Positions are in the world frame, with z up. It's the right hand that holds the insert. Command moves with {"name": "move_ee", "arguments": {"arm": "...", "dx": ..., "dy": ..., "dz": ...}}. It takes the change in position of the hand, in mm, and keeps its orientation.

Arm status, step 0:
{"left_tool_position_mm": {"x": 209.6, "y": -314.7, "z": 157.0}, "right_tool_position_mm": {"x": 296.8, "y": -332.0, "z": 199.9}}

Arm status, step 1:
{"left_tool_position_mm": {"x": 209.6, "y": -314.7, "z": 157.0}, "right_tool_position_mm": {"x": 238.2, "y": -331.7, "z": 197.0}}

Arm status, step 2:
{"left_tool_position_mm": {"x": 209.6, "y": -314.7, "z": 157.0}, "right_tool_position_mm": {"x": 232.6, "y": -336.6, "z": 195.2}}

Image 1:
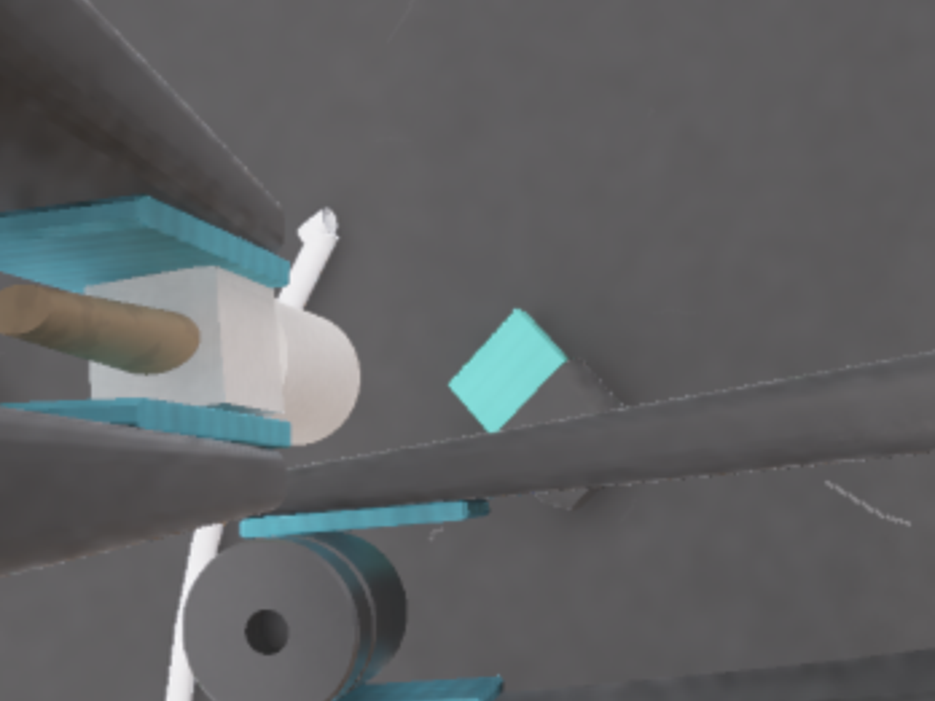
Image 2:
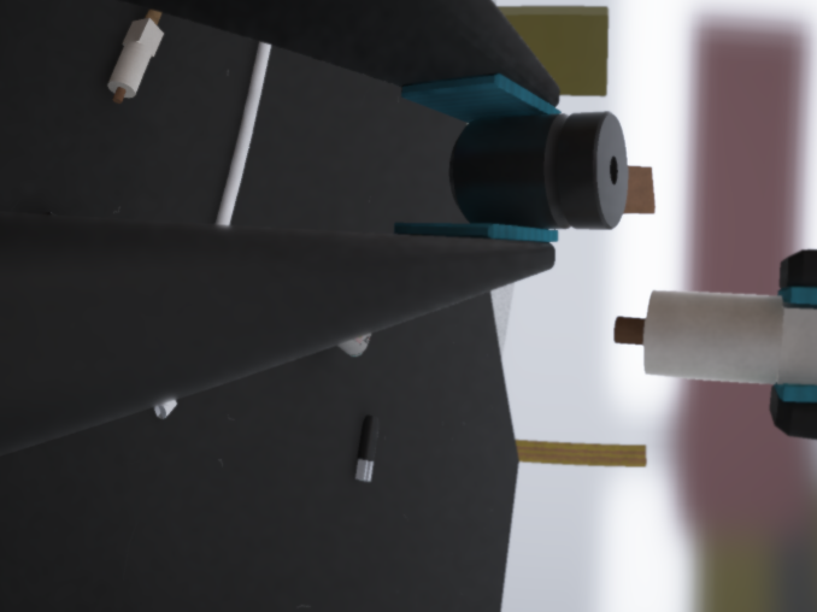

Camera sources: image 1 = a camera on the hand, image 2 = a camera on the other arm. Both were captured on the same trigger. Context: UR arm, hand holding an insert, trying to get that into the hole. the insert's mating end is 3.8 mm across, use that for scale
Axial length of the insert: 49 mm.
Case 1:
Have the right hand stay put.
{"name": "move_ee", "arguments": {"arm": "right", "dx": 0.0, "dy": 0.0, "dz": 0.0}}
